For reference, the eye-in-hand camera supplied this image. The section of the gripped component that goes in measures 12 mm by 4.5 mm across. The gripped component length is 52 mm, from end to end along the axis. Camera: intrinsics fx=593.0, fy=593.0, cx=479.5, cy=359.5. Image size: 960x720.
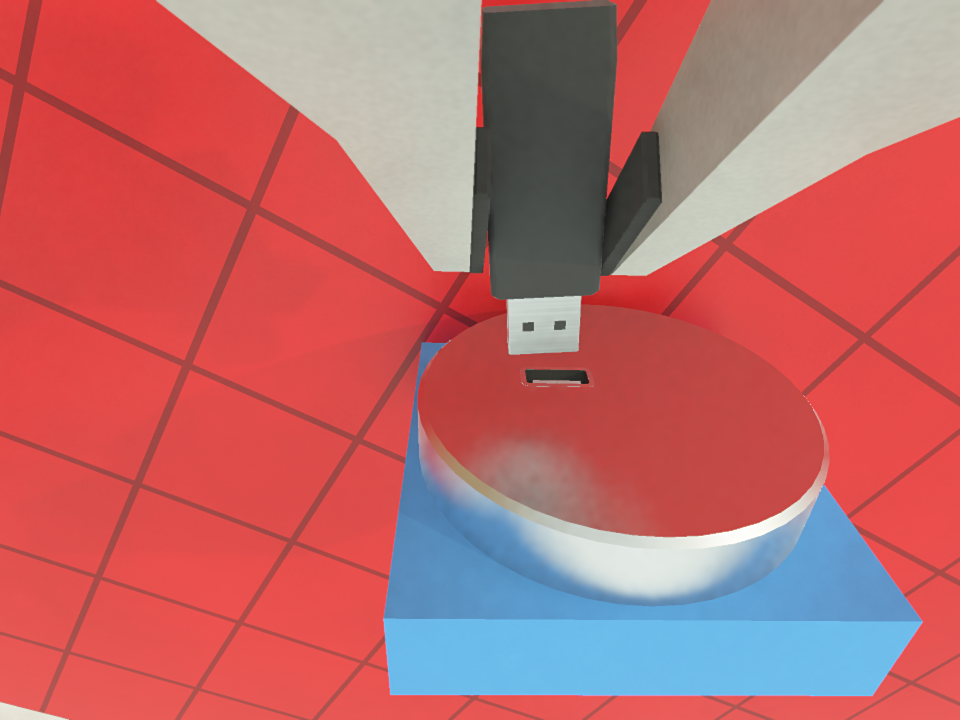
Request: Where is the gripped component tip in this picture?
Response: (542, 346)
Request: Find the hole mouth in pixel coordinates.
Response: (556, 376)
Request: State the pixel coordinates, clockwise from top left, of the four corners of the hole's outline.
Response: (524, 369), (585, 370), (589, 384), (526, 383)
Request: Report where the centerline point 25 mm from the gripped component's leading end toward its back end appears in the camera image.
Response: (544, 209)
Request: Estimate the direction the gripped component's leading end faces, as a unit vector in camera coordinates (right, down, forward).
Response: [0.05, 0.81, 0.58]
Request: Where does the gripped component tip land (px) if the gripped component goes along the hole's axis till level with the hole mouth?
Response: (536, 405)
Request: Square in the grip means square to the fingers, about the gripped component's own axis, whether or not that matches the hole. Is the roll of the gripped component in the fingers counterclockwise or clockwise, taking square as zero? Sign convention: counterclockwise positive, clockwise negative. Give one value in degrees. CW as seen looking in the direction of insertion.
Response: 0.2
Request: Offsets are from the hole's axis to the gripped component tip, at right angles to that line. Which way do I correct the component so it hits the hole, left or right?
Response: right
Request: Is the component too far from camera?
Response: No
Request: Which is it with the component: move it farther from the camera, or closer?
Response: Move it farther from the camera, 10.8 mm.
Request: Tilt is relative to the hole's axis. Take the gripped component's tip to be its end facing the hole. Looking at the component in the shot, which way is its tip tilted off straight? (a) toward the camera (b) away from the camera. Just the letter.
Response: b
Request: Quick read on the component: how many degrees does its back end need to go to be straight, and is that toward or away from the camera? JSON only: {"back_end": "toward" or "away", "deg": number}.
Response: {"back_end": "away", "deg": 4.7}
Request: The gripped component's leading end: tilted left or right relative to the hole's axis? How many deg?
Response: Right, 3.8 degrees
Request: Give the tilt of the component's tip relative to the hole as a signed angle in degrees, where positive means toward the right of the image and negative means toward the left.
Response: +3.8°
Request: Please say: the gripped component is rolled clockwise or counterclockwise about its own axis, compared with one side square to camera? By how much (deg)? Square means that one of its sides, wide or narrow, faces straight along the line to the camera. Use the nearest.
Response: Counterclockwise, 6.2 degrees
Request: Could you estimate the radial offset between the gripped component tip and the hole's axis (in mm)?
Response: 11.3 mm
